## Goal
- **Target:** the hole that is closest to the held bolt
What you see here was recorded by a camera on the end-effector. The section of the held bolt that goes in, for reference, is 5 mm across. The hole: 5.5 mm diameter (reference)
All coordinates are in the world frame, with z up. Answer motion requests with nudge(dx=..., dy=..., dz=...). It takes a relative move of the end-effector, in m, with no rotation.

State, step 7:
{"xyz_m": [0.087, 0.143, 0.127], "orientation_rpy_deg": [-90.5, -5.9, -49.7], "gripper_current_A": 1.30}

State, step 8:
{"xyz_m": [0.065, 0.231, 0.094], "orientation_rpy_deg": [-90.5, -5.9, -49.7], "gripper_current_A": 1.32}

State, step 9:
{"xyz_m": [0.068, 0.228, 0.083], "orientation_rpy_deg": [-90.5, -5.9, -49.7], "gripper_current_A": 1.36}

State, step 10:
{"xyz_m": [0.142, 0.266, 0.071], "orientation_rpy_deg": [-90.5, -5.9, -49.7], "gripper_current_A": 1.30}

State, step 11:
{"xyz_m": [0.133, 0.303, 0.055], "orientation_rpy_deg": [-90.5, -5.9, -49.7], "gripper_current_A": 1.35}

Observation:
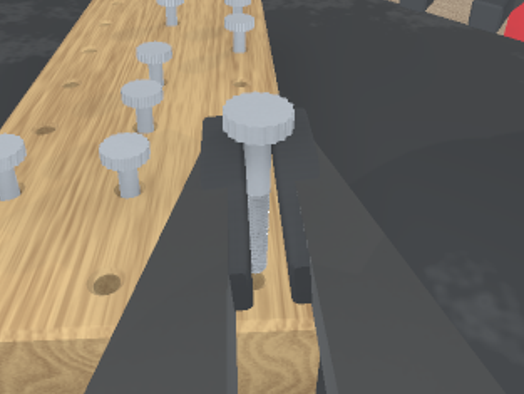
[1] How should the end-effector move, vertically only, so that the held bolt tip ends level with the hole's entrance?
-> nudge(dx=0.000, dy=0.000, dz=-0.006)

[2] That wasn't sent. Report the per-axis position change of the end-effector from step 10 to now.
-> [-0.009, 0.037, -0.016]

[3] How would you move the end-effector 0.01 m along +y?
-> nudge(dx=0.000, dy=0.010, dz=0.000)
